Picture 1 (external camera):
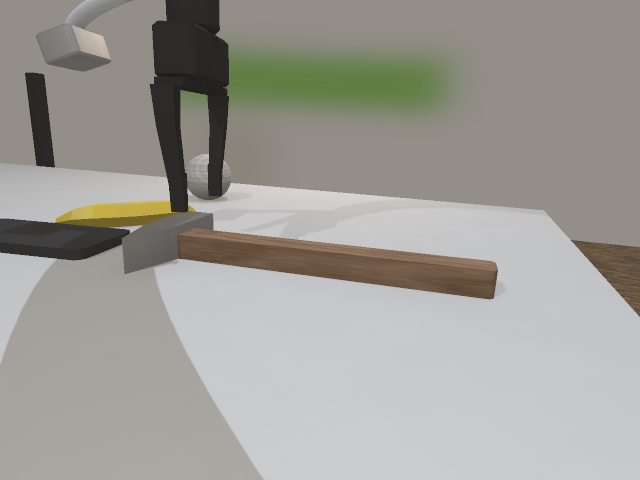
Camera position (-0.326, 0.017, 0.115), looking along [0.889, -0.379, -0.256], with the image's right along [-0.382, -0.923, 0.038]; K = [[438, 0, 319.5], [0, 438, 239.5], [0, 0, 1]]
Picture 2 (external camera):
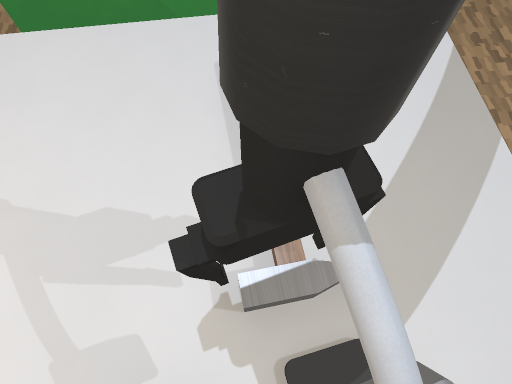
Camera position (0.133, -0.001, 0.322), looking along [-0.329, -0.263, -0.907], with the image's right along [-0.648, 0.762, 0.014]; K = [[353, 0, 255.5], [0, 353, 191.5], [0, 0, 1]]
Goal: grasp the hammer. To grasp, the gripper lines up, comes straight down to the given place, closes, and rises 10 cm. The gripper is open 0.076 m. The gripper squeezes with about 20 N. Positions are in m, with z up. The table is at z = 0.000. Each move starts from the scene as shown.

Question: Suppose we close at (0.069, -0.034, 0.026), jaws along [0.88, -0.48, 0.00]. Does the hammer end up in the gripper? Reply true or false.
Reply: false

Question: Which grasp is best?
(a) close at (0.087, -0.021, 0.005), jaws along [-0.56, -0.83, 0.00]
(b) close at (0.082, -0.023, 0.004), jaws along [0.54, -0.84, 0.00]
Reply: (a)

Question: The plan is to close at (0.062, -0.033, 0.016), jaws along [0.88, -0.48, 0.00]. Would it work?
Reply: Yes.

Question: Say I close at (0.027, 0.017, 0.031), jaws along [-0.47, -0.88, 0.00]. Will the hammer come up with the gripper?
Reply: No.

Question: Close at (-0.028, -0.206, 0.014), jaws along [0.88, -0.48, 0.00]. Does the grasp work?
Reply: No

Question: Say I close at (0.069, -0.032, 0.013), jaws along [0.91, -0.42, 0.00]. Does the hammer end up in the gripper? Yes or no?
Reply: Yes

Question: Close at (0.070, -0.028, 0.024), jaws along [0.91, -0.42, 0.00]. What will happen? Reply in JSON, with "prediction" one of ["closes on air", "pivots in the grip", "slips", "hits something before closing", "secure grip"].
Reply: {"prediction": "slips"}

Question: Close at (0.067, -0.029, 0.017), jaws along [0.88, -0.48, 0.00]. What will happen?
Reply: It's held firmly, and lifts cleanly.
